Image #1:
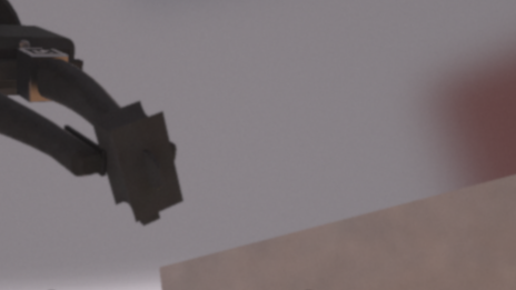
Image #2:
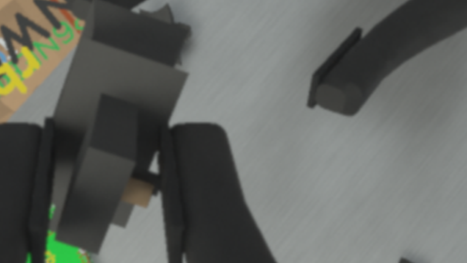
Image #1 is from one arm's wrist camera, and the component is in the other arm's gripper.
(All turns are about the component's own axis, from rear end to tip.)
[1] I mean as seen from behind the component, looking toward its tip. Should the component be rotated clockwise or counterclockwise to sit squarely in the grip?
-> counterclockwise
